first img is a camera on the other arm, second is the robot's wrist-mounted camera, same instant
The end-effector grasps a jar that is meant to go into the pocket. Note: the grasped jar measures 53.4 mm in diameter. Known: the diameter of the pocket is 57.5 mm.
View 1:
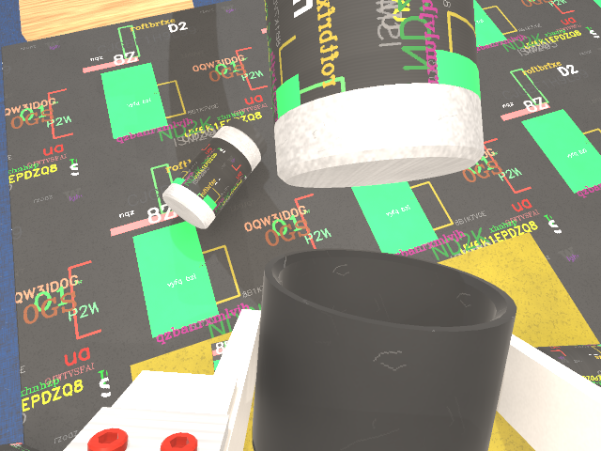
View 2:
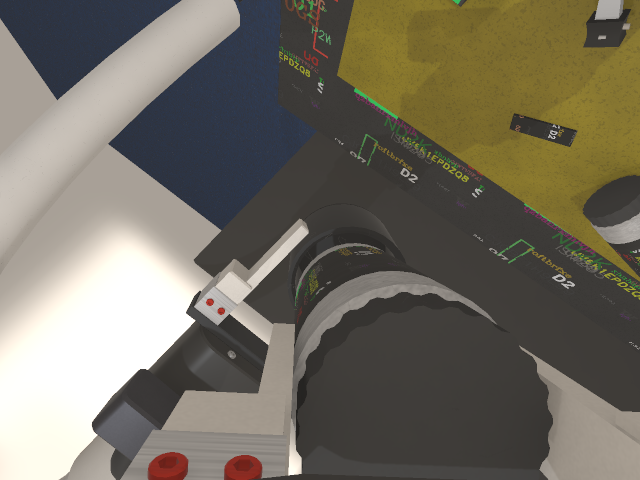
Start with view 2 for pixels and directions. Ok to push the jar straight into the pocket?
No. Swing the jar's tail end 4° left and 13° farther from the camera, pivoting on its leading end. Shift the jar 6 mm farther from the camera. Then guide it straight in.
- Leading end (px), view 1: (376, 175)
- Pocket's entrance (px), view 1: (382, 277)
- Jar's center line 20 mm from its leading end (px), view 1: (370, 102)
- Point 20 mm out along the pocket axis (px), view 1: (392, 206)
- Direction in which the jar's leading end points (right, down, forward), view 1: [0.07, 1.00, 0.00]
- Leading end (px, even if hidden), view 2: (352, 299)
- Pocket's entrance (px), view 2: (348, 284)
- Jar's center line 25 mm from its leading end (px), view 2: (360, 314)
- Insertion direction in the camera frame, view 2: [-0.03, -0.34, 0.94]
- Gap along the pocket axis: 28 mm
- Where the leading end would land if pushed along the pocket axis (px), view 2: (347, 275)
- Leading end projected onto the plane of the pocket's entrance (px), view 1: (363, 272)

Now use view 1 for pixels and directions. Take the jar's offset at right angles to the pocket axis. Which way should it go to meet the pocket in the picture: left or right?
Right
